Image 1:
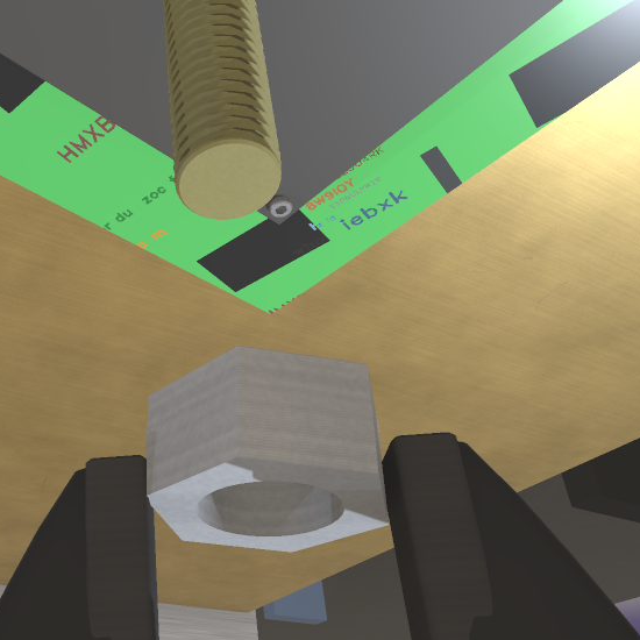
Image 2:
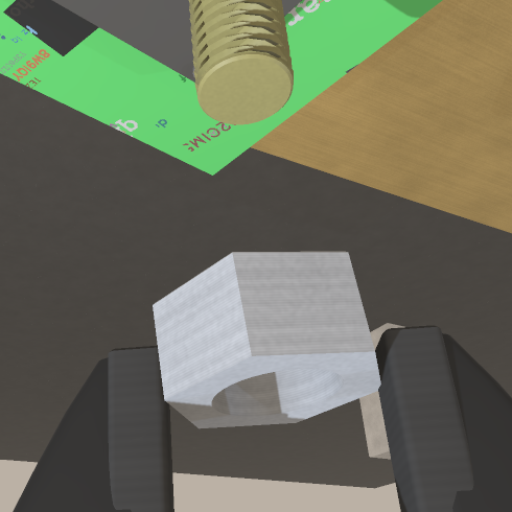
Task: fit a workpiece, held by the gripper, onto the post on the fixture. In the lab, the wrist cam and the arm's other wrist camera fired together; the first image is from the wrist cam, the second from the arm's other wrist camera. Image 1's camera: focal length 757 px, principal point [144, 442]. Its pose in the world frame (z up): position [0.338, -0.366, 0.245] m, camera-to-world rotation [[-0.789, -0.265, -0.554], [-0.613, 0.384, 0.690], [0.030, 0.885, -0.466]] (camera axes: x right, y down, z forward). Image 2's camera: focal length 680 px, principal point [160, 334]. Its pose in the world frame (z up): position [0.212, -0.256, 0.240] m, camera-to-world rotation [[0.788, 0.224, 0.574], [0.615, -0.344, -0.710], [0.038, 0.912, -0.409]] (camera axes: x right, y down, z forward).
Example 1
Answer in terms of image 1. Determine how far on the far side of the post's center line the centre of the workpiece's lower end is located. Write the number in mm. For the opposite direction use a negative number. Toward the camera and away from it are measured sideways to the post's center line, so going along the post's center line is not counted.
+1.1

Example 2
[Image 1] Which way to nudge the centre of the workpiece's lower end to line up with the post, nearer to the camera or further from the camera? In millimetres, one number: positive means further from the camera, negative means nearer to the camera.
-1.1
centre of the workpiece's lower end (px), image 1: [266, 409]
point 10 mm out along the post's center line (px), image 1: [234, 235]
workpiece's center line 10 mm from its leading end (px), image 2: [271, 368]
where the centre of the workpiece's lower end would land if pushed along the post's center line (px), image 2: [235, 90]

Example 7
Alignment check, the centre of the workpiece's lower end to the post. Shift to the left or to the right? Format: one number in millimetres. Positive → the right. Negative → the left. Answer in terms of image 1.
-1.5

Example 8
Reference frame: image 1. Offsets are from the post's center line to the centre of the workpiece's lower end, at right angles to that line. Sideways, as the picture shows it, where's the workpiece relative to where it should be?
Too far right
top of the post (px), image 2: [245, 93]
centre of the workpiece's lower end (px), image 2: [258, 301]
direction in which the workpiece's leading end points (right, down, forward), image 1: [0.05, -0.89, 0.45]
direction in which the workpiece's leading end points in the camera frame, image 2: [-0.12, -0.90, 0.42]
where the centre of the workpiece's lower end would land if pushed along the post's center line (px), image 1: [239, 188]
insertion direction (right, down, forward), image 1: [-0.03, -0.88, 0.47]

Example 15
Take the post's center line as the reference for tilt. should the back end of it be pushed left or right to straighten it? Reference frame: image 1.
right

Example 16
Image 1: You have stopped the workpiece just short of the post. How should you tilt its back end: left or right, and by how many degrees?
Right, 4.5°
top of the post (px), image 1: [228, 183]

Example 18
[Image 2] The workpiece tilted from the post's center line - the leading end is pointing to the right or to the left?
left
